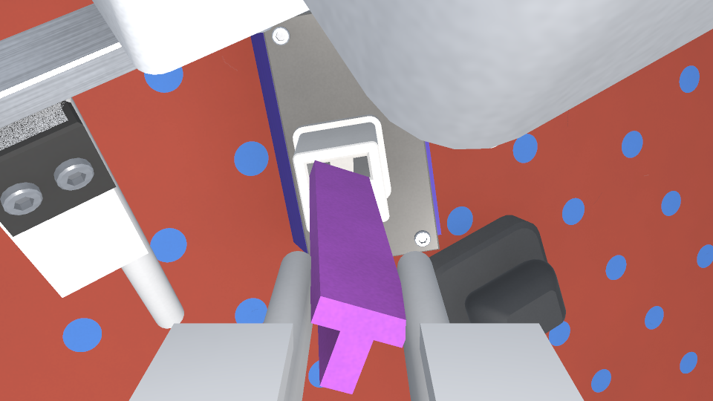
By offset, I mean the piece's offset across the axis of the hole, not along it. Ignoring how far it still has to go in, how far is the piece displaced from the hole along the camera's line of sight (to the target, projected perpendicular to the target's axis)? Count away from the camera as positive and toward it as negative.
-1.5 mm
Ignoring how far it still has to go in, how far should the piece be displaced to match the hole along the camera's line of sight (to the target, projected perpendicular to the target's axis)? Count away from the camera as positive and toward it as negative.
+1.5 mm
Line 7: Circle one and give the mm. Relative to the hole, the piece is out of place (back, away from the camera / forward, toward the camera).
Forward, toward the camera, 1.5 mm
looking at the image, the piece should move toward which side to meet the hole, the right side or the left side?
the right side
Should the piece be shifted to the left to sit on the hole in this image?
No
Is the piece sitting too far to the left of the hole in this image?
Yes
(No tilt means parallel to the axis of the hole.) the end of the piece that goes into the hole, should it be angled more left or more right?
right
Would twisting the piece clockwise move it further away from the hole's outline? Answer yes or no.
Yes
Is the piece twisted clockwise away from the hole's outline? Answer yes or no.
Yes
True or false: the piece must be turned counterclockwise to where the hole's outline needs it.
True
